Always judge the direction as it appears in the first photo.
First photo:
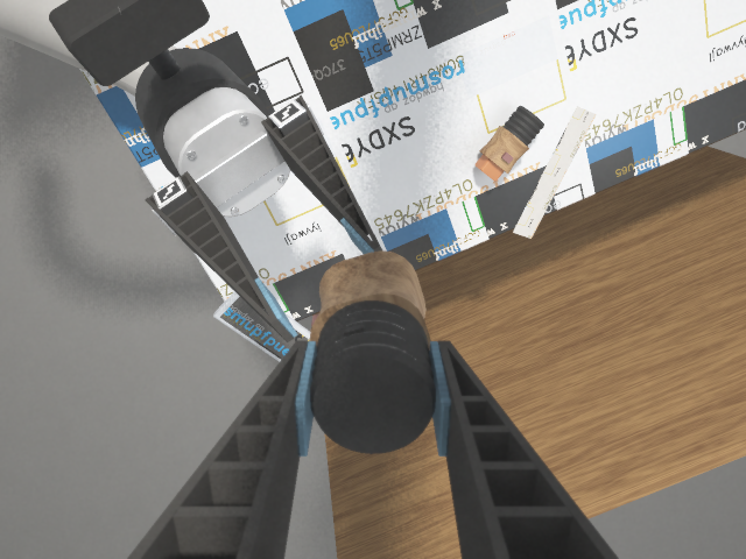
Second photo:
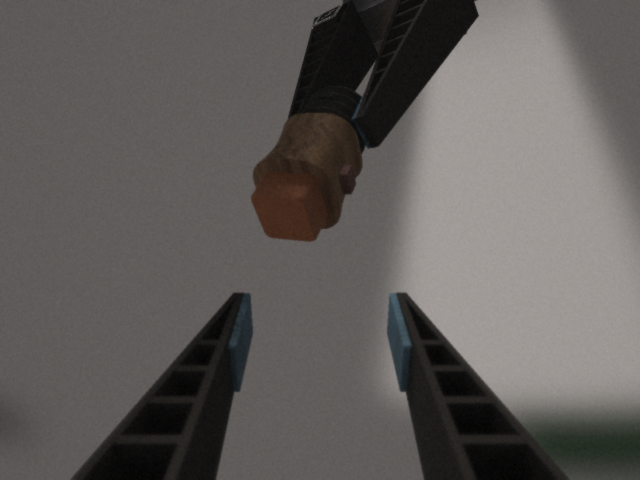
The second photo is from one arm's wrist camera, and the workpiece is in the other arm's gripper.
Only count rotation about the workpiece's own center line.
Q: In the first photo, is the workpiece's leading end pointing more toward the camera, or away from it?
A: away
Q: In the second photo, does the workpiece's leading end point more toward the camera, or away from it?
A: toward
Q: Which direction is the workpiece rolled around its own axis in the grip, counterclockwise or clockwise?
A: counterclockwise
